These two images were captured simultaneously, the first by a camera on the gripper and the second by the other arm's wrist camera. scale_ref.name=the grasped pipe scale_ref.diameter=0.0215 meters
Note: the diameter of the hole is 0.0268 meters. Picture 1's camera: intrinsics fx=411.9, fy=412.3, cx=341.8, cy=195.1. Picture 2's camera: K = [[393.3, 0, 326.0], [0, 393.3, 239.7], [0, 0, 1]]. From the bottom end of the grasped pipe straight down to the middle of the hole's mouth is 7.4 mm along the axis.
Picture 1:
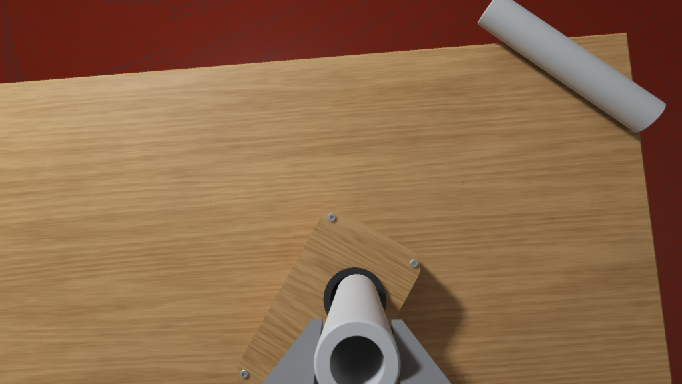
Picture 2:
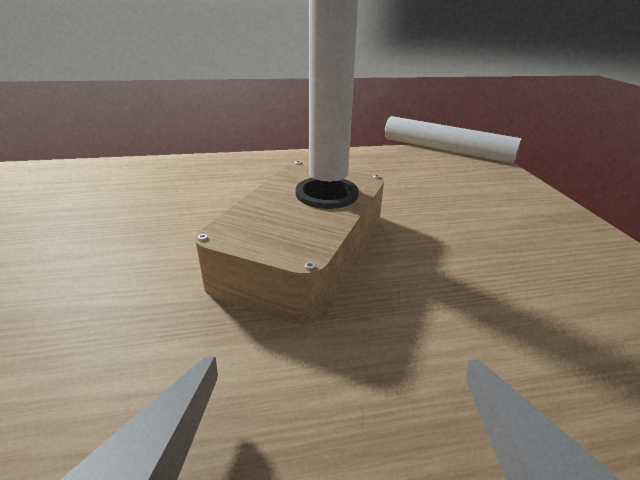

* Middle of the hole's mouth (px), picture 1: (354, 299)
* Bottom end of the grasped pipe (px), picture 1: (356, 294)
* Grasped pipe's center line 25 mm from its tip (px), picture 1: (356, 302)
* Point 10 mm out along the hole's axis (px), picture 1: (354, 303)
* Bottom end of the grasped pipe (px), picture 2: (328, 173)
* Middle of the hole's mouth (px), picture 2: (327, 188)
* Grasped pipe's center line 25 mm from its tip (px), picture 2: (330, 127)
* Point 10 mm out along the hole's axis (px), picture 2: (327, 171)
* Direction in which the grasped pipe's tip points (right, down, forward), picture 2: [-0.02, 0.85, 0.53]
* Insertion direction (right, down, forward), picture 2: [-0.03, 0.84, 0.54]
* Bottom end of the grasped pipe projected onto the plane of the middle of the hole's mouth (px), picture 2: (328, 185)
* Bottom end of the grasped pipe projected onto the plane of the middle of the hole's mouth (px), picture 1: (356, 292)
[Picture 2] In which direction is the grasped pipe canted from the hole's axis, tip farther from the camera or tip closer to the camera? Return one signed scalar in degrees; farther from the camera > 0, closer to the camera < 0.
-1
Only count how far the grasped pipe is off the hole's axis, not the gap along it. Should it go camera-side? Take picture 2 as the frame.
Yes.
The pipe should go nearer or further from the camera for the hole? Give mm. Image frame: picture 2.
Nearer, 4.0 mm.
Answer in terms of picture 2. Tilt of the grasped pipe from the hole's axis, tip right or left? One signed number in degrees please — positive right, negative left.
0
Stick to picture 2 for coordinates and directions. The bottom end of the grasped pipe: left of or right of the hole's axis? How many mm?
0.6 mm right
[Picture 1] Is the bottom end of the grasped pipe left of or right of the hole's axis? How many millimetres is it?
1.1 mm right
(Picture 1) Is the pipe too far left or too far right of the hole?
right
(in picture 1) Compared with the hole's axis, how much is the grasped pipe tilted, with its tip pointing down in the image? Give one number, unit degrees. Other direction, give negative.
1
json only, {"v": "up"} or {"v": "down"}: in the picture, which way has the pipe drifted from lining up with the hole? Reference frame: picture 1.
{"v": "up"}
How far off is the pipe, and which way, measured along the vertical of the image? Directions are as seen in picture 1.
3.8 mm toward the top
